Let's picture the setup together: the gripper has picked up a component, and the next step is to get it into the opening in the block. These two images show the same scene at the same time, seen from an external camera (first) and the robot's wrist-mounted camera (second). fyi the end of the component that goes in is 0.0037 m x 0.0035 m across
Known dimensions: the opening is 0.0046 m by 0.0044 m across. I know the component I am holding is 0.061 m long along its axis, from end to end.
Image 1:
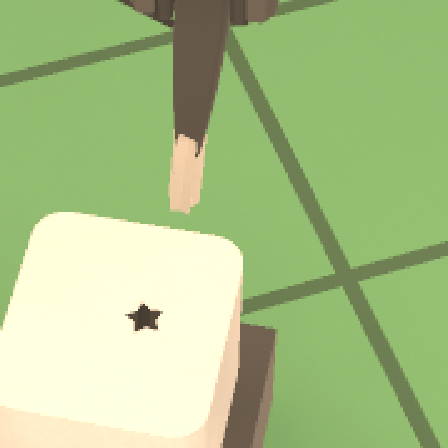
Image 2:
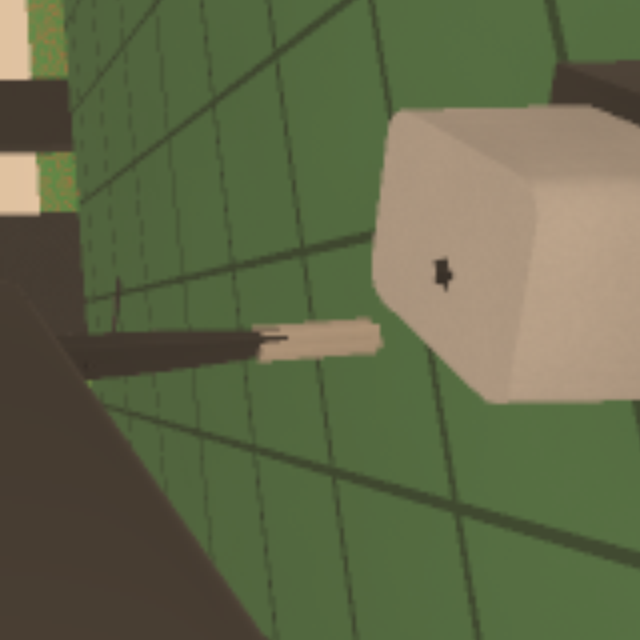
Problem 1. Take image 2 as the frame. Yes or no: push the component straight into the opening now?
No. Swing the component's rear end 3.1° up in the image, pivoting on its leading end. Twist it 20.6° counterclockwise, as seen from its rear end. Shift the component 6.6 mm up in the image and 6.2 mm away from the camera. Then guide it straight in.
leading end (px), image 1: [182, 203]
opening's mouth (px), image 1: [144, 317]
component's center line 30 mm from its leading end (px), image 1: [200, 29]
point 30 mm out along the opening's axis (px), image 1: [142, 157]
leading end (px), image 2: [375, 335]
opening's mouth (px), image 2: [443, 273]
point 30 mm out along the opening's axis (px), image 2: [184, 278]
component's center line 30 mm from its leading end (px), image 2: [98, 356]
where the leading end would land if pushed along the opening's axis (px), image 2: [484, 332]
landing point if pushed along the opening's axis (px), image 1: [181, 263]
